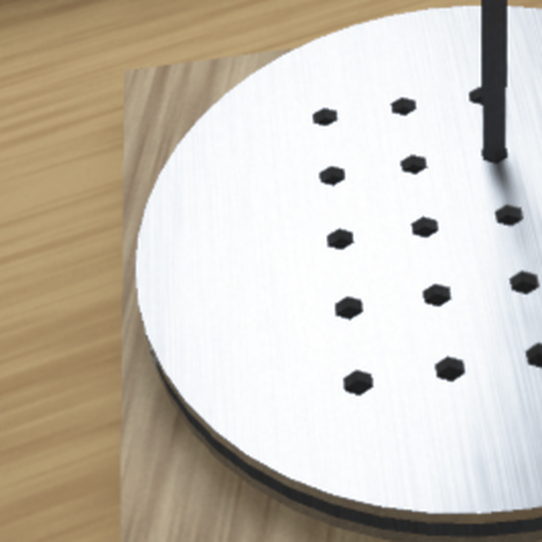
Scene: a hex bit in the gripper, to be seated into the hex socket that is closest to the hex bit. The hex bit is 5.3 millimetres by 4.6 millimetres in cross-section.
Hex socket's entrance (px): (494, 153)

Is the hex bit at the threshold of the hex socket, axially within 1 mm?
Yes

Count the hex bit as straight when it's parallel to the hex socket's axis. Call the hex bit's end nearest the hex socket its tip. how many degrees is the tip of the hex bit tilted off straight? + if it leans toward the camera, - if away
-8°

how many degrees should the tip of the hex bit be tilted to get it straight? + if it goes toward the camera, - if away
+8°

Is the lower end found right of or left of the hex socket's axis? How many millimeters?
0.0 mm
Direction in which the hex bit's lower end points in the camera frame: [0.02, 0.72, 0.69]
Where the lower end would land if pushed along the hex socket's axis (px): (494, 153)
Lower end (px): (494, 151)

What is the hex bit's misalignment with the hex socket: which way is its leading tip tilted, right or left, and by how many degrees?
Left, 2 degrees
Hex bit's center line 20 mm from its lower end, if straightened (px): (490, 74)
